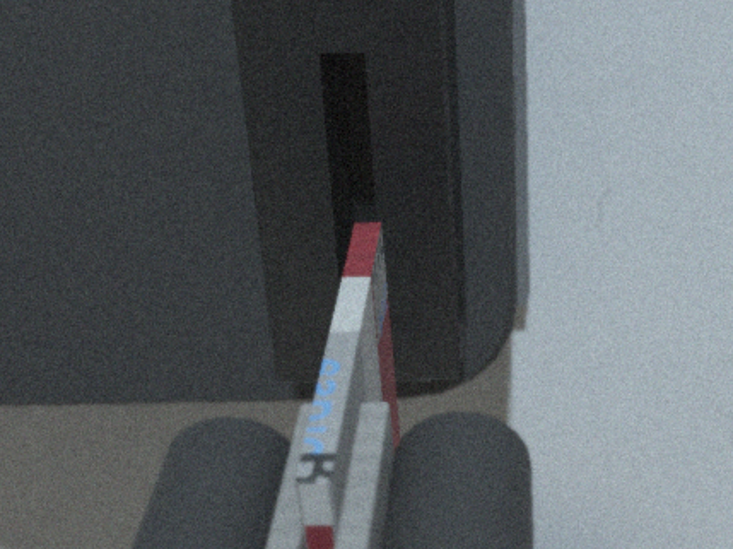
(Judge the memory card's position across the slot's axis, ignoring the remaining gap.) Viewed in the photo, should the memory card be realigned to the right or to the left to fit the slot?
Left

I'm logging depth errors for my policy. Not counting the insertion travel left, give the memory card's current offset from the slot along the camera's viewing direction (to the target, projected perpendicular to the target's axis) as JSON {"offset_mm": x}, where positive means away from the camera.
{"offset_mm": 9.7}

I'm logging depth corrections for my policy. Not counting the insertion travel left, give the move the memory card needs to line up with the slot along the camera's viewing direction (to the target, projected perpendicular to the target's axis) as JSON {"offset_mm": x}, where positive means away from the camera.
{"offset_mm": -9.7}

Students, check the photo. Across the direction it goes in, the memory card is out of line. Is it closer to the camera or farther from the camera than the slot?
Farther

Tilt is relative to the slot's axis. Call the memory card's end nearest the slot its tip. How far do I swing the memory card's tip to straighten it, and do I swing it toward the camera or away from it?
2°, away from the camera
